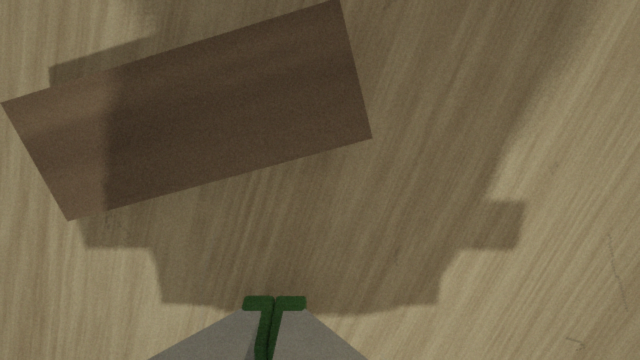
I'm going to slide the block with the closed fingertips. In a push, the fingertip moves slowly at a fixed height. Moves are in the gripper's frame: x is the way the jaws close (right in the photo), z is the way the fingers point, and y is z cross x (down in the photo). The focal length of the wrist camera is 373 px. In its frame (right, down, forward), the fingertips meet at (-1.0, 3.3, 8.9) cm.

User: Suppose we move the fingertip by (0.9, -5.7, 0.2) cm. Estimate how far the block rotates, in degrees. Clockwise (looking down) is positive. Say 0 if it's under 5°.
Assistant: -36

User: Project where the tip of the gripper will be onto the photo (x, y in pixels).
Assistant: (311, 71)

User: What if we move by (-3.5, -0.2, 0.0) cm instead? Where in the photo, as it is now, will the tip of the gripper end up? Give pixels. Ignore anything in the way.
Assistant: (126, 308)
